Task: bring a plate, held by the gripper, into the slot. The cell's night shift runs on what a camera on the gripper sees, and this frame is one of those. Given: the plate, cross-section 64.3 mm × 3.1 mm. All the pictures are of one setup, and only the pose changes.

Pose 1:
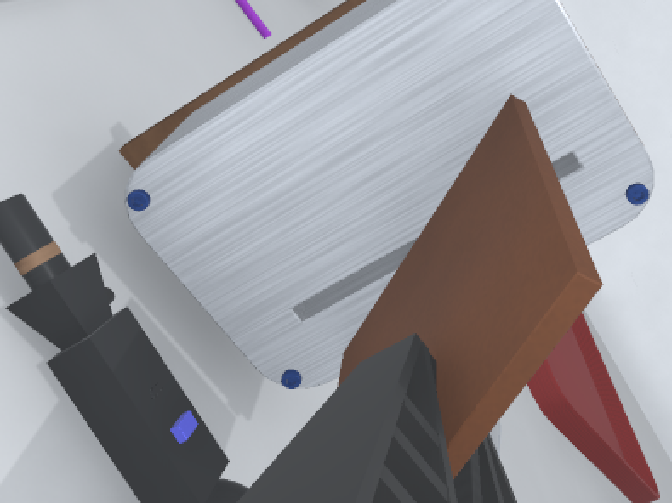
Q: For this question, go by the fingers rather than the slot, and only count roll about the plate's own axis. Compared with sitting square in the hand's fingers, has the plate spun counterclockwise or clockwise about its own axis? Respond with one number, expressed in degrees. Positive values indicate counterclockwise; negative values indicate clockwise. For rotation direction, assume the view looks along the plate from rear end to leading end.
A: 28

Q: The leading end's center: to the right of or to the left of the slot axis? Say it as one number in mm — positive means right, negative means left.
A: -0.5

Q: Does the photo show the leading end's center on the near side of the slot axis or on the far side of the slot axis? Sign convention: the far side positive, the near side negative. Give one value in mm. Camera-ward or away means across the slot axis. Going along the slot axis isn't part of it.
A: -2.6
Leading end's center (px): [428, 235]

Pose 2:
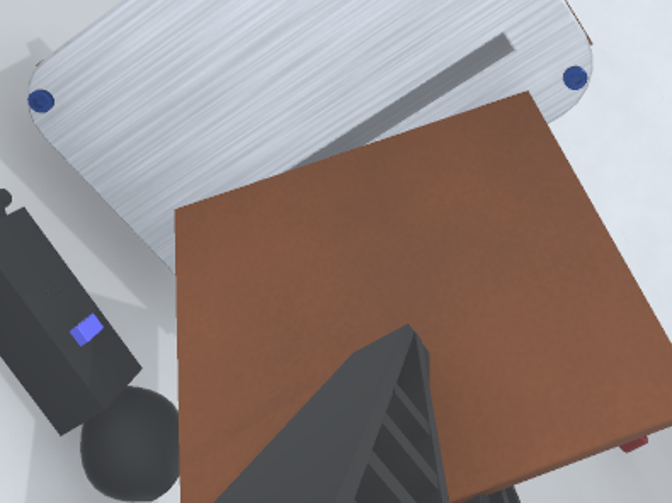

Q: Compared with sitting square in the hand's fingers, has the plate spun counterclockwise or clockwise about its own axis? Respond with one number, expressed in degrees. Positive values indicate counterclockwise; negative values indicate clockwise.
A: -18

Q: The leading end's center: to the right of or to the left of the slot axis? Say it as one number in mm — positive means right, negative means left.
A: 0.3

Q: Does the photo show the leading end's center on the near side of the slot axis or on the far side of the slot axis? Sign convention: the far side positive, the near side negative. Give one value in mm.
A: 0.1
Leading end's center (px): [356, 153]

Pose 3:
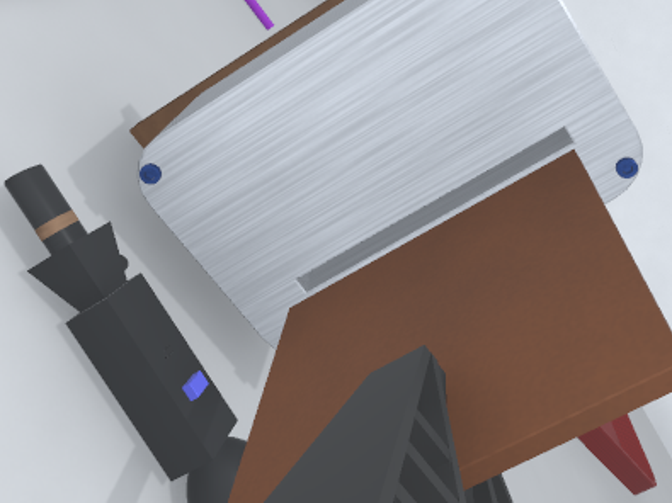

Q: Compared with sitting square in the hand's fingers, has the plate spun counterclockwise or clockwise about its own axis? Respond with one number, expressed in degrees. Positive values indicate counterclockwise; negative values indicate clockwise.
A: 0

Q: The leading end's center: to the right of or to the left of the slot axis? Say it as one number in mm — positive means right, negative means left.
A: 0.0

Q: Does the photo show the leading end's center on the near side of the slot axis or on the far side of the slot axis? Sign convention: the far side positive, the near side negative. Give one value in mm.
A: 0.0
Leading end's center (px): [429, 237]

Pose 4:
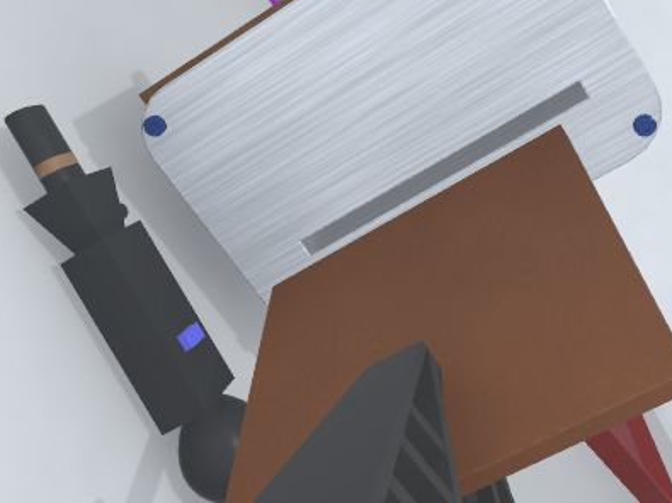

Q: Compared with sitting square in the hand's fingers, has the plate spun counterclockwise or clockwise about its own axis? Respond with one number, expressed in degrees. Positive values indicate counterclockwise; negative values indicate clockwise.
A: 0

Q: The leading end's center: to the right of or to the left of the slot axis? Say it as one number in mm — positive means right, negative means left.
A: -3.9

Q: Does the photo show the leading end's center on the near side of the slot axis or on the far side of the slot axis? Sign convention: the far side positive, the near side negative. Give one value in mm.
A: 5.6
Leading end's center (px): [414, 213]

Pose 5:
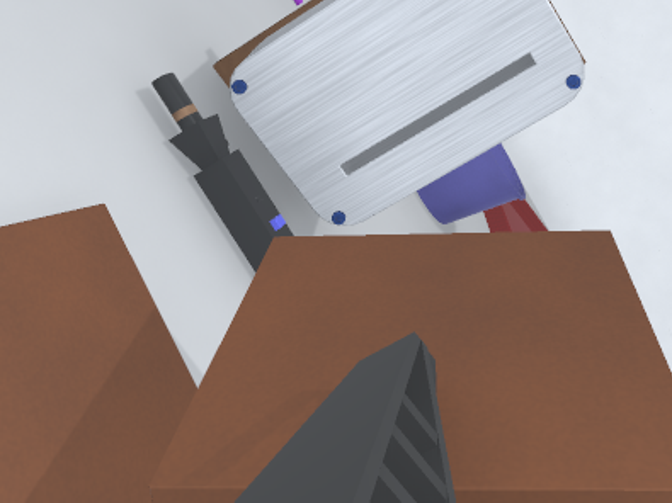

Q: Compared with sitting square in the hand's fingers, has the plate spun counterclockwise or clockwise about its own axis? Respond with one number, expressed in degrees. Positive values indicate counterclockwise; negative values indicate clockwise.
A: -30

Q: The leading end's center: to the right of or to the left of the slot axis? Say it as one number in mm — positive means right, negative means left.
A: 0.2

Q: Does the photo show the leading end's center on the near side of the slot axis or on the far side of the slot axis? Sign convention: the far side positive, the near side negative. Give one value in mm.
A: -0.2
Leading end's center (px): [439, 240]

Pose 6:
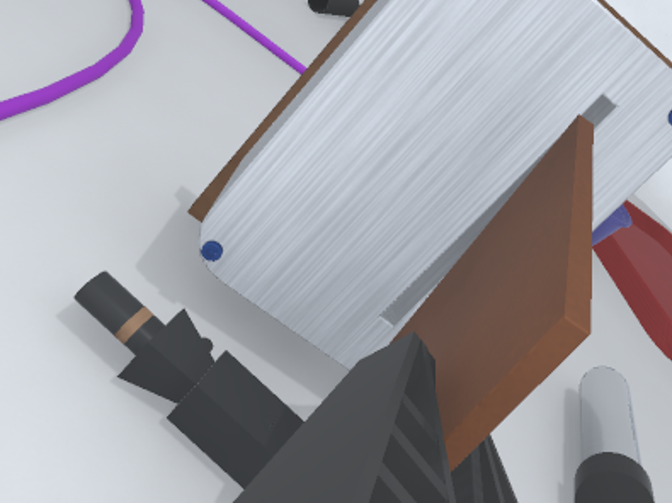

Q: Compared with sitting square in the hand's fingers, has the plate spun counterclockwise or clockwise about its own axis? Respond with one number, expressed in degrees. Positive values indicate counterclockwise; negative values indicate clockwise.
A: 26

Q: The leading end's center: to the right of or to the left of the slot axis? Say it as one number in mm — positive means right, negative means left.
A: -2.8

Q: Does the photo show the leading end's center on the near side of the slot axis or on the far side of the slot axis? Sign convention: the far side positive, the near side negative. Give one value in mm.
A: 1.5
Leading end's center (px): [481, 243]

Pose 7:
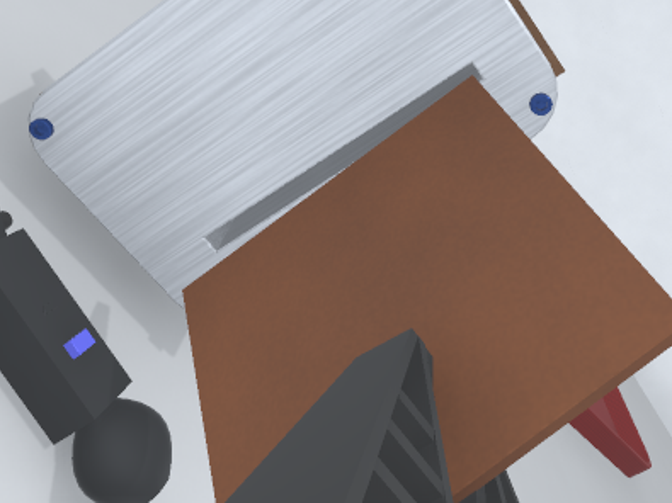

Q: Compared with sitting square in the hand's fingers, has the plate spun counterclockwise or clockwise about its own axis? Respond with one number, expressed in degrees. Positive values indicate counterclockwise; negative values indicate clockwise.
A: 3

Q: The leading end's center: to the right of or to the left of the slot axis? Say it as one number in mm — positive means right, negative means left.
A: 0.2

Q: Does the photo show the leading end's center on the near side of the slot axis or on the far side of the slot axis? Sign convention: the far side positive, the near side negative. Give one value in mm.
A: -0.1
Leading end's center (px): [331, 186]

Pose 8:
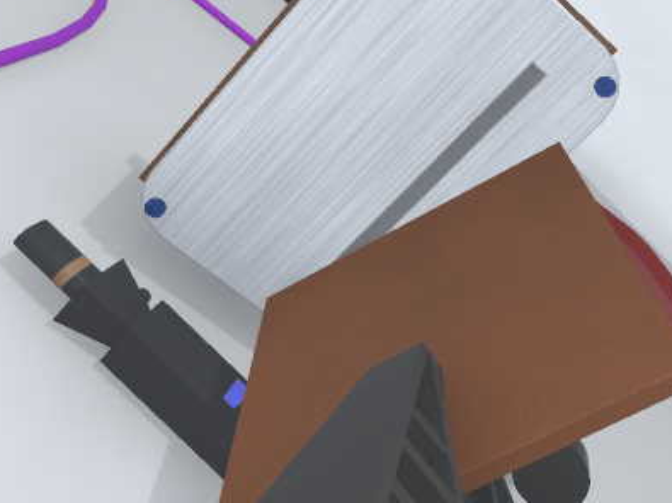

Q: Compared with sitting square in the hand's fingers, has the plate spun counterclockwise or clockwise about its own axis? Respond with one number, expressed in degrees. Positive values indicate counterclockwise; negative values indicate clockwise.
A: -3

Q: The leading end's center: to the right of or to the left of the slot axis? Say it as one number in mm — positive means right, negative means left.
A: -2.9

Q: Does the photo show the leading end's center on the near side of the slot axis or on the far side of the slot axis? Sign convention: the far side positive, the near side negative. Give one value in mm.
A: 4.0
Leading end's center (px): [412, 227]
